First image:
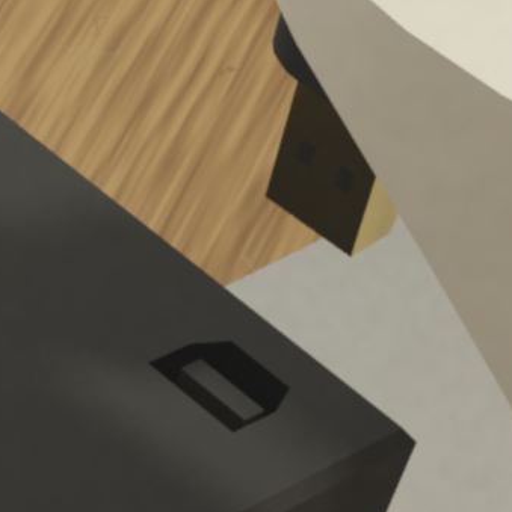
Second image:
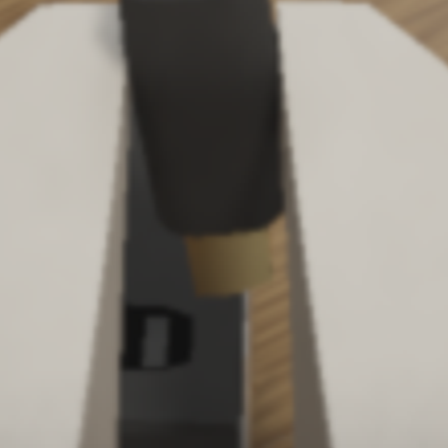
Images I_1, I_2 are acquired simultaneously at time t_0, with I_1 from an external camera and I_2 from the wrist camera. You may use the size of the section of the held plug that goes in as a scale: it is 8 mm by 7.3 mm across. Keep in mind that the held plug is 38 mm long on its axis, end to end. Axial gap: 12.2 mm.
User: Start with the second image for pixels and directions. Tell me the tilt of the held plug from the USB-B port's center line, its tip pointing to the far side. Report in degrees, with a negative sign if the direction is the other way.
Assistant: -1

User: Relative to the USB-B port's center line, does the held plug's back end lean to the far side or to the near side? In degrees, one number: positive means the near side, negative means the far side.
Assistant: -1

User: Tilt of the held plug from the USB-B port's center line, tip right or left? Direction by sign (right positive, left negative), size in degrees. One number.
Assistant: 6

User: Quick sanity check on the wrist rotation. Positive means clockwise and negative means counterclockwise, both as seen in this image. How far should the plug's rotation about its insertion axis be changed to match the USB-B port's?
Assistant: 2°

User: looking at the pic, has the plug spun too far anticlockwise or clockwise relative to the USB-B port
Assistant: anticlockwise

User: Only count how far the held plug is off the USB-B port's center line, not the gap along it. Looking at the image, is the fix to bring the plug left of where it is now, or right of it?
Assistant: The fix is to bring it left.

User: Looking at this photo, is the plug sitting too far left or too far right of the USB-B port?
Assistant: It's sitting too far right.

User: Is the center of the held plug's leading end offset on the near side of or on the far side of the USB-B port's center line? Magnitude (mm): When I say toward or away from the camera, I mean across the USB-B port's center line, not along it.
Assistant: 0.3 mm to the far side

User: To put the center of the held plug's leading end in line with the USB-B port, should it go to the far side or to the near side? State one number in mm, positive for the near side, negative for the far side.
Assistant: 0.3
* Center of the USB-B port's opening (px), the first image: x=225, y=380
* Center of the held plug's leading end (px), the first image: x=338, y=209
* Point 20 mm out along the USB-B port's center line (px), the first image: x=309, y=155
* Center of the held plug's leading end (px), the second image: x=234, y=263
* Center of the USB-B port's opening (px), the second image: x=155, y=337
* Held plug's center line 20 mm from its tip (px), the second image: x=212, y=116
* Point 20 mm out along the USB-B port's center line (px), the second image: x=148, y=214
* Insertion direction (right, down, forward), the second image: [0.01, 0.82, 0.57]
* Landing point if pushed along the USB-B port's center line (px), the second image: x=232, y=334
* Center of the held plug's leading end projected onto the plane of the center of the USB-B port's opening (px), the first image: x=288, y=341
